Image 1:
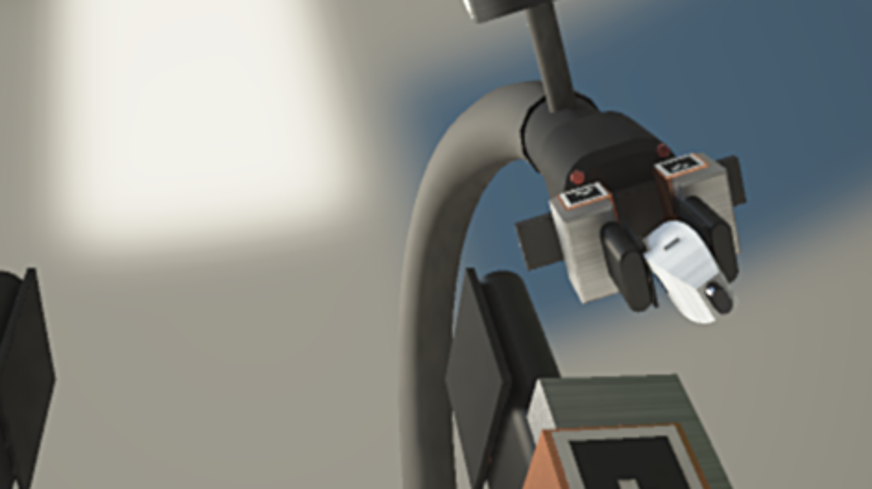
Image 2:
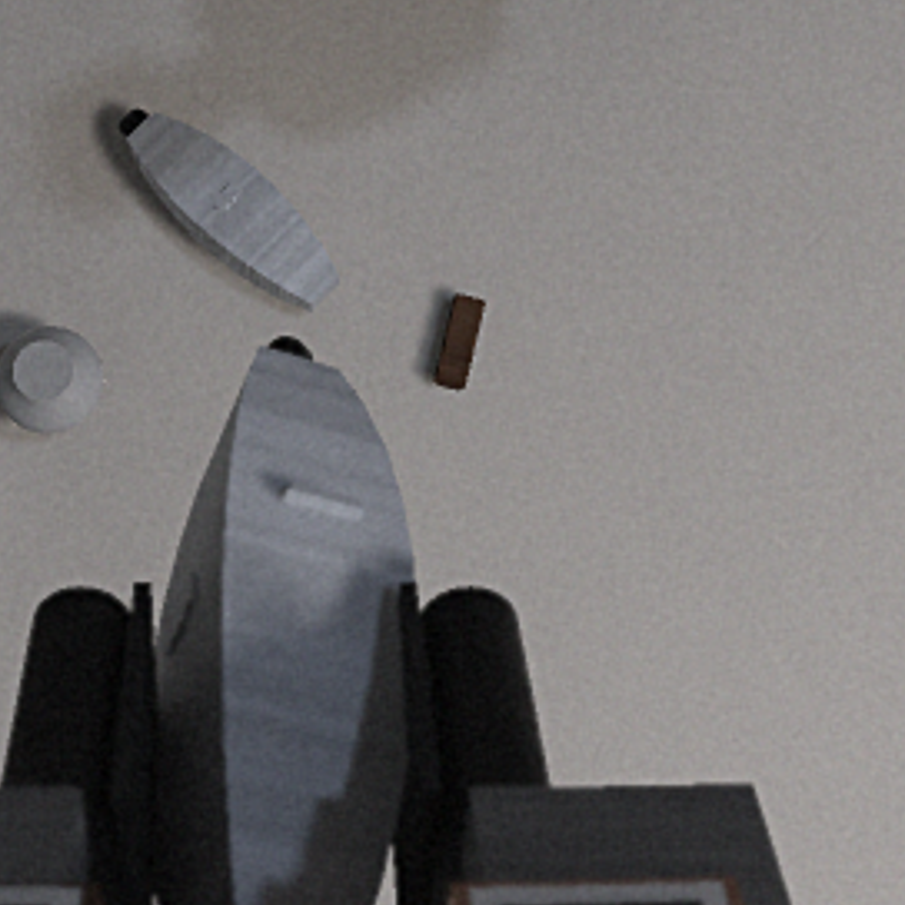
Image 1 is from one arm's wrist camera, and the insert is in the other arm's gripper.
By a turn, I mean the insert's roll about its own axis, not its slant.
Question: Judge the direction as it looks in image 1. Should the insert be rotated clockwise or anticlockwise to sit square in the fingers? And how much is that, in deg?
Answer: clockwise, 19 deg
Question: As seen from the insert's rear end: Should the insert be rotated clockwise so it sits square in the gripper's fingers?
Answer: no
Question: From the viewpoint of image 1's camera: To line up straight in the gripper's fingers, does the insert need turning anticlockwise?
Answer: no
